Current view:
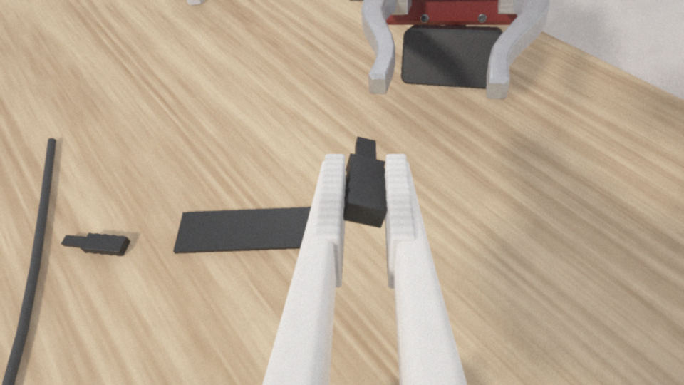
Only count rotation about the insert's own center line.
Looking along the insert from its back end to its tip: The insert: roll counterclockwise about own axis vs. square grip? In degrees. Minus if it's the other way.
-15

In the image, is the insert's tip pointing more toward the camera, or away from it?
away
